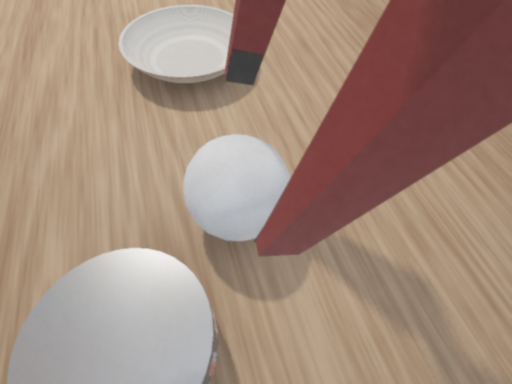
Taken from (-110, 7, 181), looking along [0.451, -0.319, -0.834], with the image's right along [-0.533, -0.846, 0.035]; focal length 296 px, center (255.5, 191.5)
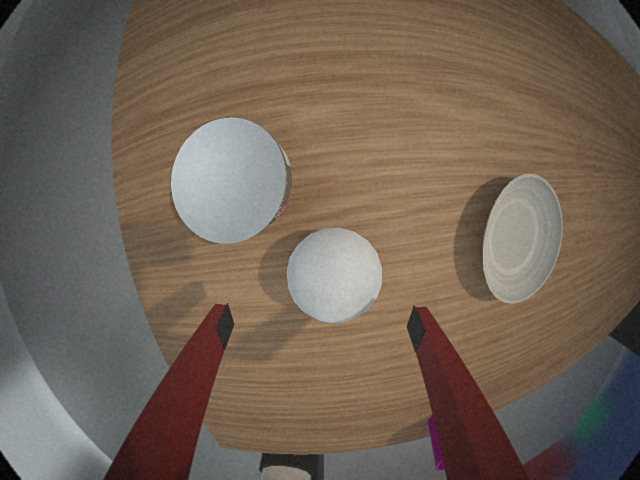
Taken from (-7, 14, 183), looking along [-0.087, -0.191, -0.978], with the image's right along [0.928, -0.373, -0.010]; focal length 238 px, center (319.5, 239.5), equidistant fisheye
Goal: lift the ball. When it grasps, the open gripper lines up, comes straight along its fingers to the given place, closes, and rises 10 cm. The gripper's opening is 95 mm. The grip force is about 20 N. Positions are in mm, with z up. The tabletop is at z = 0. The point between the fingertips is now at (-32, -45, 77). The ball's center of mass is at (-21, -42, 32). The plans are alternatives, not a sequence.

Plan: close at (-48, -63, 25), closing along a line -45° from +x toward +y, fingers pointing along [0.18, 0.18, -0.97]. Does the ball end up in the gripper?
No.

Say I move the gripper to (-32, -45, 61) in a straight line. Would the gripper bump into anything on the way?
No.

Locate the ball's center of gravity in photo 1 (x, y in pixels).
(237, 187)

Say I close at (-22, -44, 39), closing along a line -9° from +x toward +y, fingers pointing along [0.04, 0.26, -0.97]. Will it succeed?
Yes

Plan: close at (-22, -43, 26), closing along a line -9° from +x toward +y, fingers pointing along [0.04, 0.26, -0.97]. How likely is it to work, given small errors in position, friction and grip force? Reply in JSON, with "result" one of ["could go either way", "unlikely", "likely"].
{"result": "likely"}

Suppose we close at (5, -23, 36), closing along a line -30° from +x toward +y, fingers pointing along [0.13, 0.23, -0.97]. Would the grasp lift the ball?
No
